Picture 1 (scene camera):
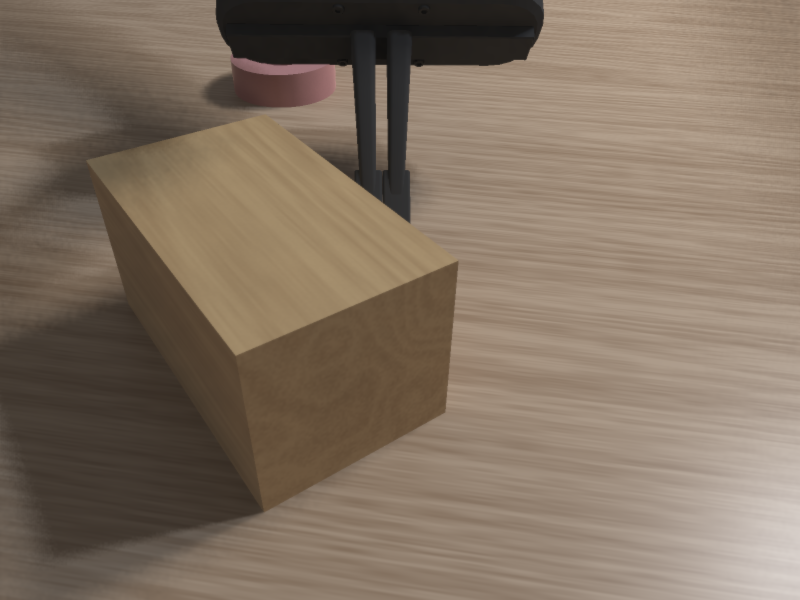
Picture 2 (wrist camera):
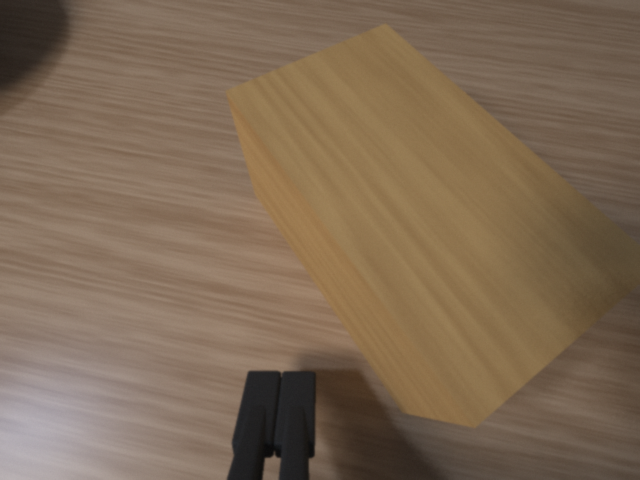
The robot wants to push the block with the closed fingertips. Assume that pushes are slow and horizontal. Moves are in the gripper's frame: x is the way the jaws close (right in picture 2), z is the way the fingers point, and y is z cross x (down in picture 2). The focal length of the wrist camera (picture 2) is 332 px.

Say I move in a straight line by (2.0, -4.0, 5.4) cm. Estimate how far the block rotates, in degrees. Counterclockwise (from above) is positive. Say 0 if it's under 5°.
-23

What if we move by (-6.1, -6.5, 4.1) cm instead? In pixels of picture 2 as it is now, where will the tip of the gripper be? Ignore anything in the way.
(104, 140)

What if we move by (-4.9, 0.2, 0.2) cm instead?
(134, 376)

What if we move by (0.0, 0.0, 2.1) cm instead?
(287, 331)

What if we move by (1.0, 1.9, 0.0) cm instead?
(312, 415)
